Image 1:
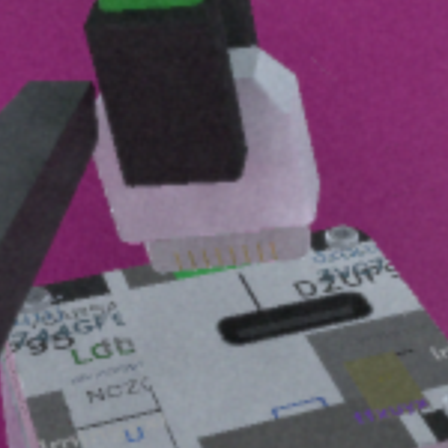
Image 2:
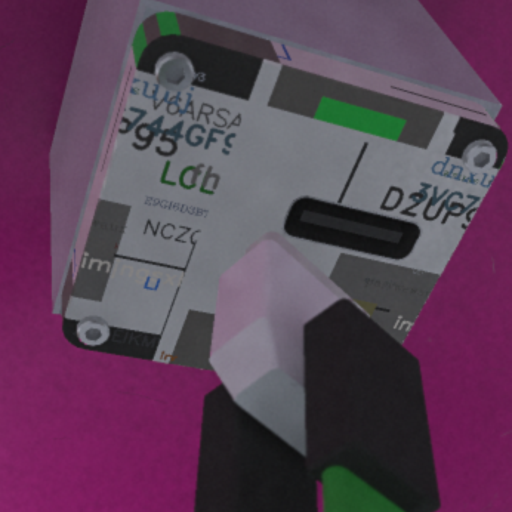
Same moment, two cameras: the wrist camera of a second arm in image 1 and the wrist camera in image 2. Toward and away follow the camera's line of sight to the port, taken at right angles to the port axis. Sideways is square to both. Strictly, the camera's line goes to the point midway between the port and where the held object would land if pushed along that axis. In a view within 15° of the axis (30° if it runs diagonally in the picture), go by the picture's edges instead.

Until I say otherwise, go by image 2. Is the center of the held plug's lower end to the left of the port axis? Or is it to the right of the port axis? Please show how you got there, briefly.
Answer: Leading end at [309, 287], port at [353, 229]
Gap along the axis ≈ 17.2 mm
Pushed straight in, it lands at [288, 230]
Its miss has a component of 60.2 px to the left
Scale that way ≈ 5.65 px/mm
Offset = 60.2 / 5.65 = 10.7 mm
Final answer: Left
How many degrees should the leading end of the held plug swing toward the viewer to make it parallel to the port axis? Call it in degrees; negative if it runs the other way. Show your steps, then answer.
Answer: Leading end at [309, 287]
10 mm back along its center line: [309, 323]
If it were straight, that would be at [322, 325]
The difference has a component of 5.1 px toward the viewer
At about 4.9 px/mm, that's 5.1 / 4.9 = 1.0 mm
Its rear end leans asin(1.0 / 10) = 6° that way, so its leading end points away from the viewer
Final answer: 6
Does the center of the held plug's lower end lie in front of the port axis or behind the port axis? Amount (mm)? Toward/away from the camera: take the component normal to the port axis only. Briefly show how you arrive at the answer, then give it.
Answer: Image 2: leading end at [309, 287], port at [353, 229]
Image 1: leading end at [232, 252], port at [295, 317]
Let g be the gap along the axis, d the offset away from image 2's camera, and s the offset to the right in image 2
s ≈ -10.6 mm
In image 2 it looks 5.6 mm out along the axis: 0.59 g + 0.81 d + 0.04 s = 5.6
In image 1 it looks 10.3 mm out along the axis: 0.82 g - 0.29 d + 0.49 s = 10.3
Solving: g = 17.1 mm, d = -5.0 mm
Final answer: In front, 5.0 mm
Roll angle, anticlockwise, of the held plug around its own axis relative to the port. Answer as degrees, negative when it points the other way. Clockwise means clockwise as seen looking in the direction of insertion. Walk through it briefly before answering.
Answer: Across its leading end, its midline runs from [292, 300] to [325, 274]
Matched to the port, that would run from [300, 304] to [317, 269]
So it's rolled about 25° clockwise
Final answer: -25
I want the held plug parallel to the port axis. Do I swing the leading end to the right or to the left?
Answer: Left
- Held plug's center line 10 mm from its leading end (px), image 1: [218, 201]
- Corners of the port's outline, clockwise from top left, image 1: [214, 320], [358, 289], [376, 314], [228, 347]
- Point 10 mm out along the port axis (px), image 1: [295, 266]
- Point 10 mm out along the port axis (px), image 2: [367, 260]
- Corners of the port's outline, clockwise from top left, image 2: [296, 194], [424, 225], [405, 261], [279, 233]
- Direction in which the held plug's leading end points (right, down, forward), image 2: [0.03, -0.63, 0.78]
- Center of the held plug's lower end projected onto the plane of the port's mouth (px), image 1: [235, 342]
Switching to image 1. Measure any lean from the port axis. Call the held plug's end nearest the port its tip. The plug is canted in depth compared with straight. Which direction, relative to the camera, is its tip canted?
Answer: Away from the camera
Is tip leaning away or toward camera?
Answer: away
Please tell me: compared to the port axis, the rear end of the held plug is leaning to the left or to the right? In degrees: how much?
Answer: Left, 10°
